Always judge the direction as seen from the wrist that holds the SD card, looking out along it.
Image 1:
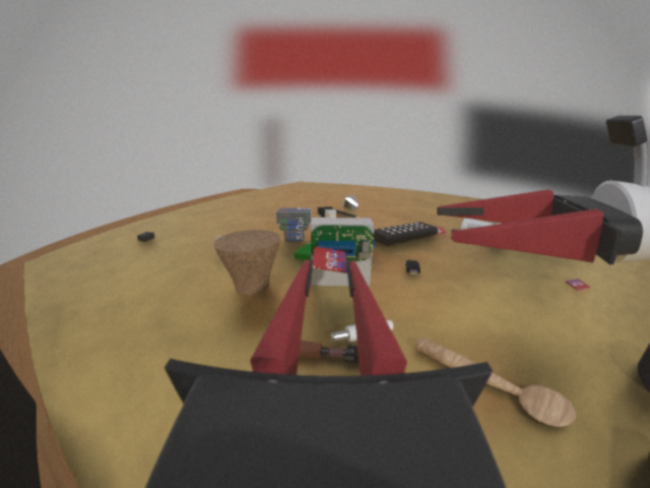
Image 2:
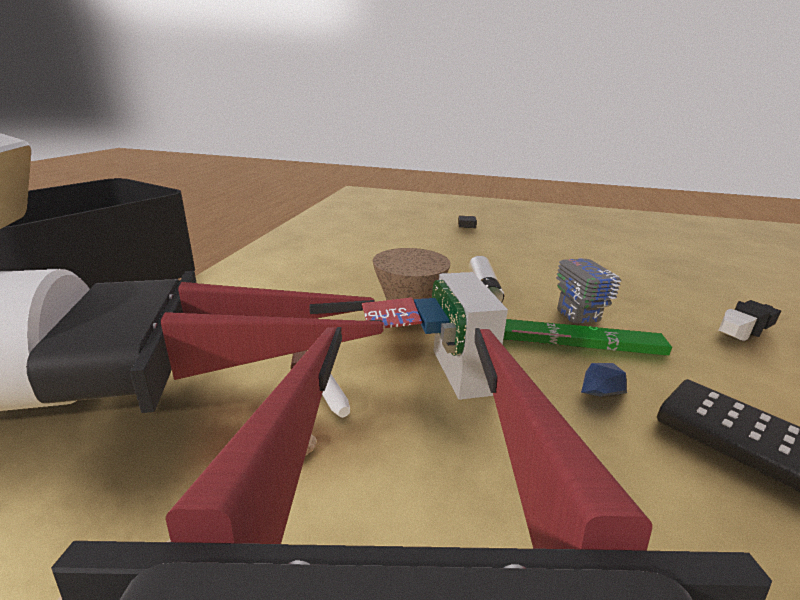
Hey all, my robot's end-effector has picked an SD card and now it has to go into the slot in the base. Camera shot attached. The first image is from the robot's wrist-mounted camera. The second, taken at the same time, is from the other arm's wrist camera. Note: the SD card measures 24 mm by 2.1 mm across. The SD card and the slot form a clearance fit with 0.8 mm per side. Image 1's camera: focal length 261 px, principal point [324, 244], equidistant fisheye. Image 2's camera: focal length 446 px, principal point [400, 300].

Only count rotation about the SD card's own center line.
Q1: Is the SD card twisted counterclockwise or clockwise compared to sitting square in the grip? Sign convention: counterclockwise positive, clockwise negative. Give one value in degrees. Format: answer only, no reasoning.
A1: -10
